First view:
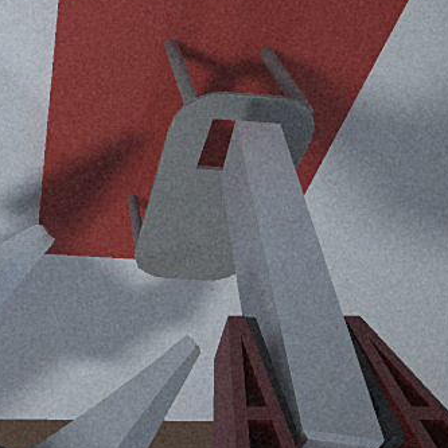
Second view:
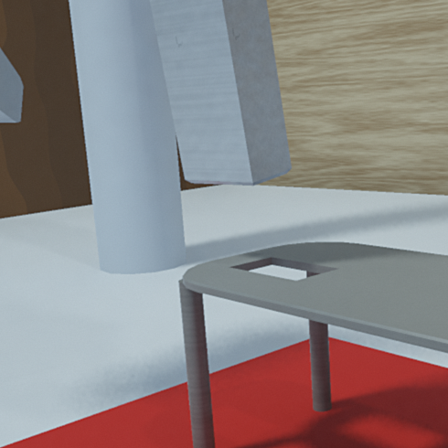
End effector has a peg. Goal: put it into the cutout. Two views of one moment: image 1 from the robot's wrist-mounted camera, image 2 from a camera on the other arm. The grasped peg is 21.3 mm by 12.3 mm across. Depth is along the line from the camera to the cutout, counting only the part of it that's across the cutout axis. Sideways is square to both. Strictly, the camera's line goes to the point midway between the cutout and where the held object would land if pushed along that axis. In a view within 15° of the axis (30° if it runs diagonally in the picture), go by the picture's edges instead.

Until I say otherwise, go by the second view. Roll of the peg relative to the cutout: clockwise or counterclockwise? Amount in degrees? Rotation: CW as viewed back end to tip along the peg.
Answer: 5° counterclockwise
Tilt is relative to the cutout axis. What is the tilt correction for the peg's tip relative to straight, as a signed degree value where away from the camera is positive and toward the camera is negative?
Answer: -6°
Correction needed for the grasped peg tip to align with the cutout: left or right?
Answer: Right
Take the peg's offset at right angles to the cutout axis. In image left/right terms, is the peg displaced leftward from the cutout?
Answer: Yes
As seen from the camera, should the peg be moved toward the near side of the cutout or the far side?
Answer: near
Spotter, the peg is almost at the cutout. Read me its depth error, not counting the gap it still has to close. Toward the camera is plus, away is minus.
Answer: -9.6 mm
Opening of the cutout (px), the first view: (222, 145)
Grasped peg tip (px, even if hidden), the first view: (248, 149)
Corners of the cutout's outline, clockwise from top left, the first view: (213, 118), (250, 121), (230, 171), (196, 168)
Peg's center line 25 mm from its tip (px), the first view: (261, 206)
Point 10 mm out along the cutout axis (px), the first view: (229, 164)
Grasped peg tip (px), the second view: (238, 178)
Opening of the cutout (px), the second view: (282, 267)
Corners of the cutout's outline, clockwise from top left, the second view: (228, 267), (271, 257), (339, 268), (296, 280)
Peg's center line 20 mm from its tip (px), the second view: (222, 86)
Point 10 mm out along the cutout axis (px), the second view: (280, 221)
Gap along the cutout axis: 18.7 mm
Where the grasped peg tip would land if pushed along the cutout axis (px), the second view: (244, 261)
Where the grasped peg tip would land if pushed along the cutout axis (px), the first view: (232, 114)
